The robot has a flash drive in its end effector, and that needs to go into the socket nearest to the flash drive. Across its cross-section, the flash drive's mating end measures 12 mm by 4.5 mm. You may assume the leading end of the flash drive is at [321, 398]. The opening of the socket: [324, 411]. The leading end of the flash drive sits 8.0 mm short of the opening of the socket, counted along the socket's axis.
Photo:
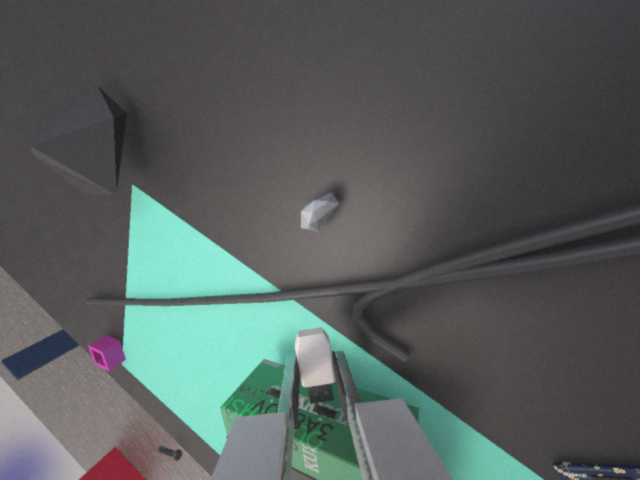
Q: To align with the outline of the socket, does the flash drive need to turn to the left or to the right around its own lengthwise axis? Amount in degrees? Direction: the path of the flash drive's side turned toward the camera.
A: left, 31°
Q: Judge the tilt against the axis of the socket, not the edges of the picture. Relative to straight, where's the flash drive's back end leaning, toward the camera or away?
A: It's leaning away from the camera.
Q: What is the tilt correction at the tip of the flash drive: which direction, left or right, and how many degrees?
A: Left, 3°
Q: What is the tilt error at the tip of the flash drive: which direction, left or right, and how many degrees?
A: Right, 3°
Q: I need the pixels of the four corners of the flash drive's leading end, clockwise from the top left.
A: [309, 397], [332, 393], [333, 400], [310, 404]
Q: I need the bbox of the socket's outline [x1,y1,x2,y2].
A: [311, 403, 337, 419]
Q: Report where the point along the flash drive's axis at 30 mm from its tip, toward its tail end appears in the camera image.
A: [313, 349]
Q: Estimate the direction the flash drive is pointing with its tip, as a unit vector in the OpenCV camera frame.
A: [0.13, 0.94, 0.31]
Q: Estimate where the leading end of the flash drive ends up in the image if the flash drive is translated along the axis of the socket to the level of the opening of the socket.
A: [322, 410]
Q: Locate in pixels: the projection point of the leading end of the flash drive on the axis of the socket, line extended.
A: [323, 399]
